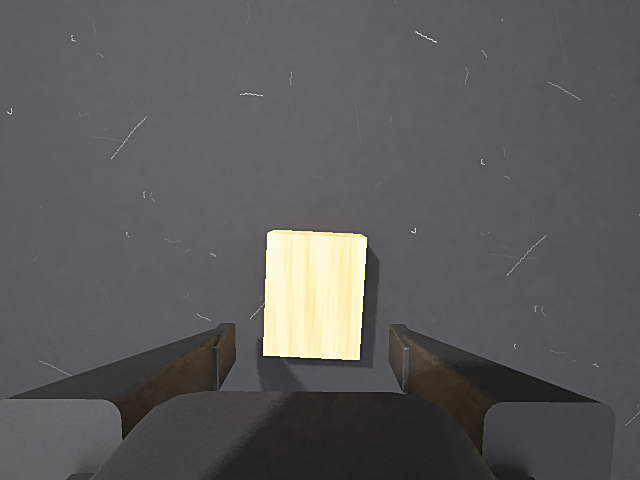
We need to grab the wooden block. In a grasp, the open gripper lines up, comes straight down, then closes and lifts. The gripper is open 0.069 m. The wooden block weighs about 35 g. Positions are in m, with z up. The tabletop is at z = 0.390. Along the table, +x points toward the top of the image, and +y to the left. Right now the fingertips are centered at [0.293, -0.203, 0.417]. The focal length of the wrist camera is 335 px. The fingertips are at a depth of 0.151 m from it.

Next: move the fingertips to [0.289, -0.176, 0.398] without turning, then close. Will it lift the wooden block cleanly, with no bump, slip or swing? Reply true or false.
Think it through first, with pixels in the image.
Open fingertips: [191, 333] and [327, 333]
Their height above the table: 0.008 m
Way in: a finger hits the wooden block at [342, 329].
Answer: false

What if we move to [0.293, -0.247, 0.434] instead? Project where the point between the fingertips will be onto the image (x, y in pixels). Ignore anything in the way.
[420, 359]

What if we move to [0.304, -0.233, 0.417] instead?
[379, 318]

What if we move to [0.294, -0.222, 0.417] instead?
[354, 339]
